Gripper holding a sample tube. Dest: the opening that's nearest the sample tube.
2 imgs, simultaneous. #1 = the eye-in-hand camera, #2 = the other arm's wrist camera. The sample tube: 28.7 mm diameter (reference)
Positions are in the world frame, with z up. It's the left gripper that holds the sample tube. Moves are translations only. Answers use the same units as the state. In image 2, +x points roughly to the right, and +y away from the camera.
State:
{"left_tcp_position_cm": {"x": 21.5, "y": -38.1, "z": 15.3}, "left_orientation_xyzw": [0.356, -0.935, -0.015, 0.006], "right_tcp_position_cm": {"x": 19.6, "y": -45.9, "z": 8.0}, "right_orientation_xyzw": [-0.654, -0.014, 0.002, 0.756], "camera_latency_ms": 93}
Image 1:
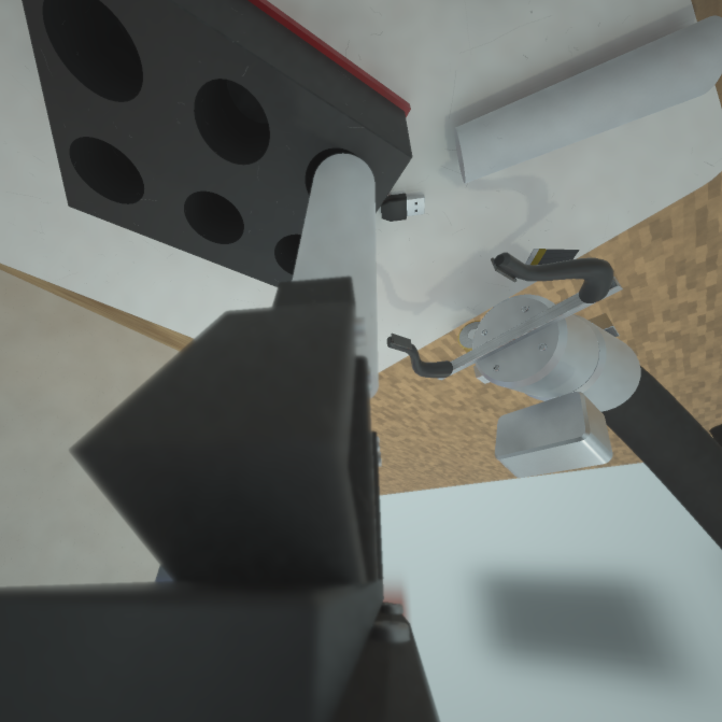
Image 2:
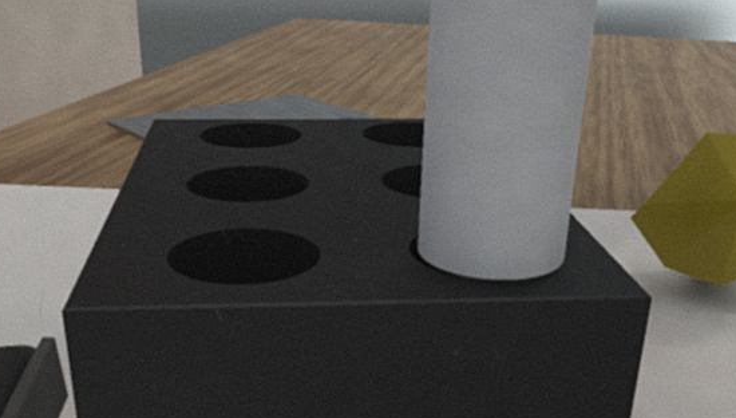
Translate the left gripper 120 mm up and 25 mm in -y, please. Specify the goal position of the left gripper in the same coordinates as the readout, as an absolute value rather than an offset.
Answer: {"x": 21.5, "y": -40.6, "z": 27.3}
